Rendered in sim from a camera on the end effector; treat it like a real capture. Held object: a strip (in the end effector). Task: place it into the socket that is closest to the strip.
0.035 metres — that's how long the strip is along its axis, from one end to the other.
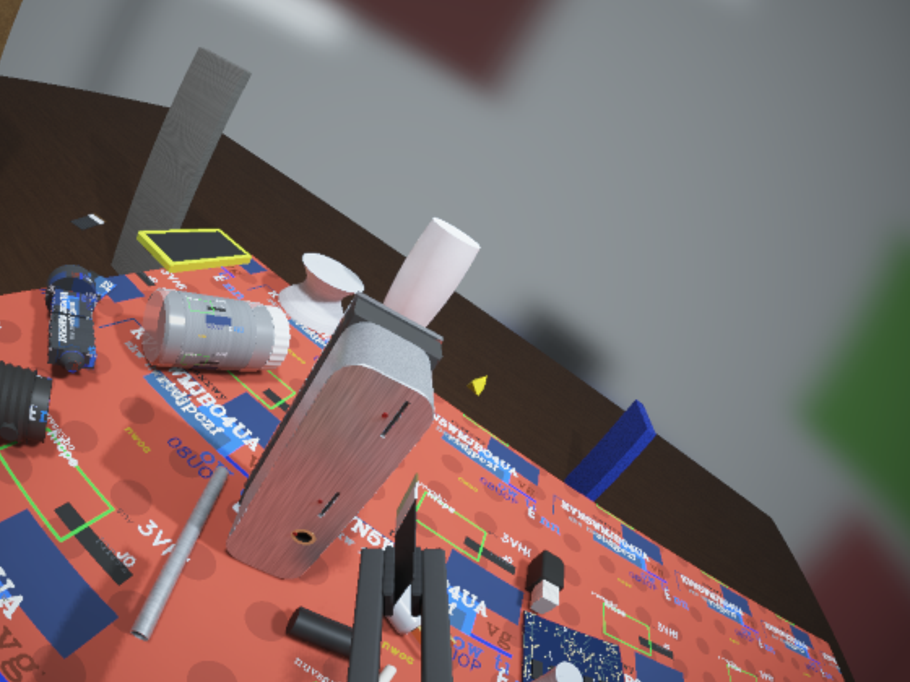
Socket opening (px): x=394, y=420
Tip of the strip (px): x=407, y=492
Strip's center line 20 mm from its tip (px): x=404, y=545
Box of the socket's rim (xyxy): [380, 401, 409, 437]
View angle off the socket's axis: 36°
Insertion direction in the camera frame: [0.04, -0.30, 0.95]
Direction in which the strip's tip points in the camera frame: [0.07, -0.28, 0.96]
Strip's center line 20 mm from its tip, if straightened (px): x=406, y=546
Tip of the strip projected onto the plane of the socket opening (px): x=407, y=429
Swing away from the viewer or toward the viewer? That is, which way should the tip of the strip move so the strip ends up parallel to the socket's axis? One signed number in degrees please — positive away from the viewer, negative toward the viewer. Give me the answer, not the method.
-1
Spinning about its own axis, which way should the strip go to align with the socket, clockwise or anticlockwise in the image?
It should go clockwise.
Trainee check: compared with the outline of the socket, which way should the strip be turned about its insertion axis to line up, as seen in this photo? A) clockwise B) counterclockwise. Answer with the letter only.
A
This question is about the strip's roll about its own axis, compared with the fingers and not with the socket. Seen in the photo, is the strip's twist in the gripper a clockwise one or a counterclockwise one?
It's a clockwise twist.
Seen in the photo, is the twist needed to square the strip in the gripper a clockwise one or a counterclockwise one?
It's a counterclockwise twist.
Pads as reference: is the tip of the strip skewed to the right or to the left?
Right
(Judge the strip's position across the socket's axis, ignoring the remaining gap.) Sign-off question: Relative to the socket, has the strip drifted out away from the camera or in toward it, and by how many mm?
Out away from the camera, 3.8 mm
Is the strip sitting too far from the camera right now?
Yes
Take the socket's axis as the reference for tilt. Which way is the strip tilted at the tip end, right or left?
Right
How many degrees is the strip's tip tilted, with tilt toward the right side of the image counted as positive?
2°
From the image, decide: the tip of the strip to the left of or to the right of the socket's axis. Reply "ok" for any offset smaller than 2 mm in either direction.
Right
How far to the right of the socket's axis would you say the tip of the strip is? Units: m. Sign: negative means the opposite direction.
0.0042
